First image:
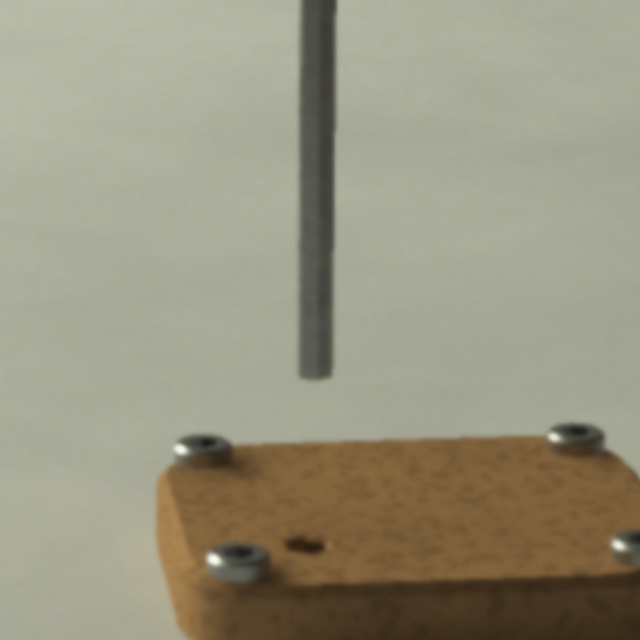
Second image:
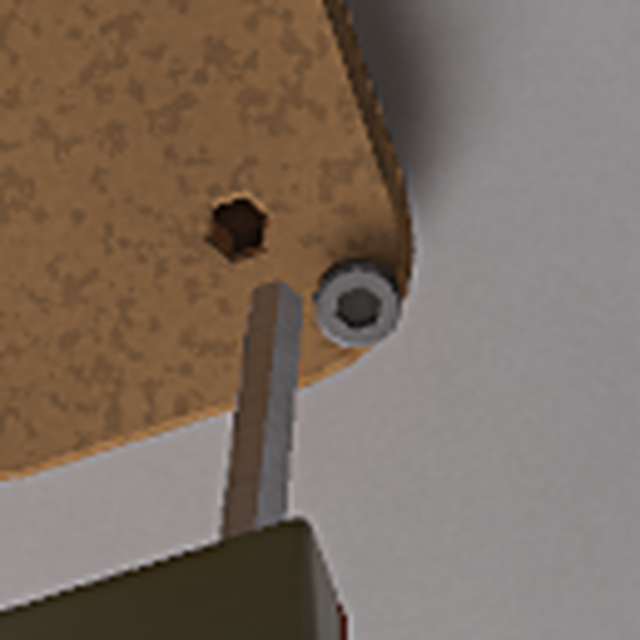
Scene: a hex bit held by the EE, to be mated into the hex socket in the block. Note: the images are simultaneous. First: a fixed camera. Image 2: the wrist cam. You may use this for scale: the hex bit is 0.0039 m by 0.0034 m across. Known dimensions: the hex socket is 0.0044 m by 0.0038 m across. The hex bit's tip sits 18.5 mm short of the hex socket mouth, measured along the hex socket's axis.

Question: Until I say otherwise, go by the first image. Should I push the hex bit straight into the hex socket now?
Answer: No. Tilt the hex bit's back end 3 degrees toward the camera, pivoting on its leading end. Shift the hex bit 2.3 mm away from the camera. Then slide it straight in.
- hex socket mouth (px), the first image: (307,544)
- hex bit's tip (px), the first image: (314,376)
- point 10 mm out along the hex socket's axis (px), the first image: (309,450)
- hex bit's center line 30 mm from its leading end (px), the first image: (317,70)
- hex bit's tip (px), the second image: (275,306)
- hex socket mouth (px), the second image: (239,227)
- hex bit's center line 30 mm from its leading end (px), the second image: (255,499)
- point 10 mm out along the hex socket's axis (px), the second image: (240,273)
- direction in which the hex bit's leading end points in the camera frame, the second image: [0.01, -0.45, 0.89]
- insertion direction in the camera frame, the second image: [-0.05, -0.43, 0.90]
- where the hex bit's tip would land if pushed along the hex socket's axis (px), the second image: (270,217)
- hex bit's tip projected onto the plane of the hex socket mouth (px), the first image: (310,553)

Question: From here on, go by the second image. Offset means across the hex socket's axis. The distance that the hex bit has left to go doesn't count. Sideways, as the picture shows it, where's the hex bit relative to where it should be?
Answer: Too far right

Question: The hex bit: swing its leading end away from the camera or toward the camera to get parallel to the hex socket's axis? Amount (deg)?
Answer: away, 1 degree
